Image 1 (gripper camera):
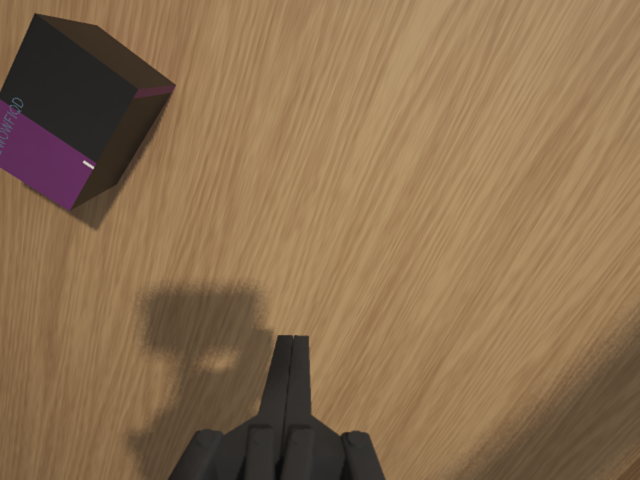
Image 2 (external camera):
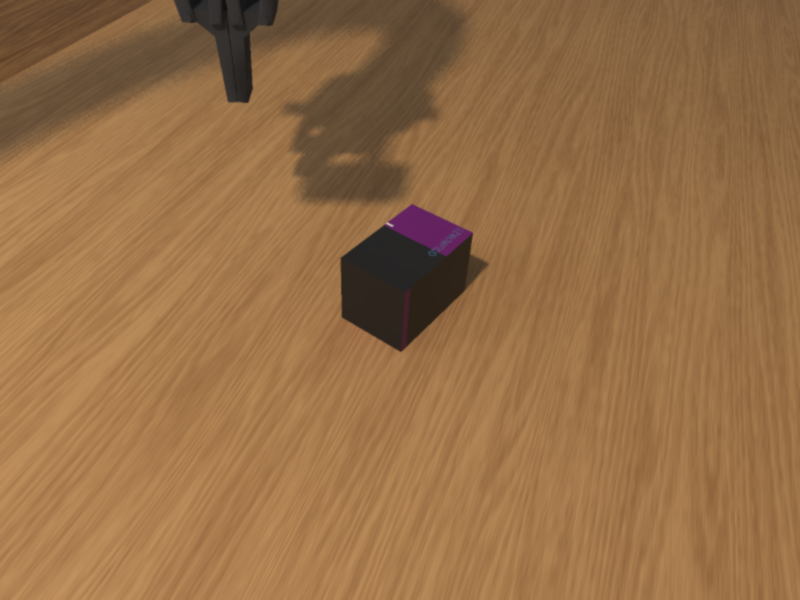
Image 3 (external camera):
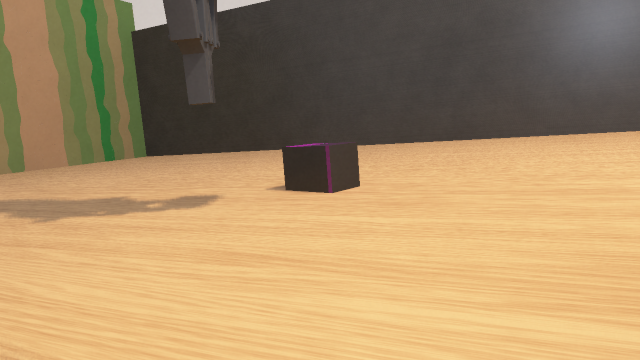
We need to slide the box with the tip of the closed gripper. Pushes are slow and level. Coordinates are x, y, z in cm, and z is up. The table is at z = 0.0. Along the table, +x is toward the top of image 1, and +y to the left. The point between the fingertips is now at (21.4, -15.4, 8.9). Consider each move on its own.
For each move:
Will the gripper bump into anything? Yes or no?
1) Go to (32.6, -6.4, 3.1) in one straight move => Yes
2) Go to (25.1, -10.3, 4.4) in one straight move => No
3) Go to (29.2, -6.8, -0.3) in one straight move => Yes
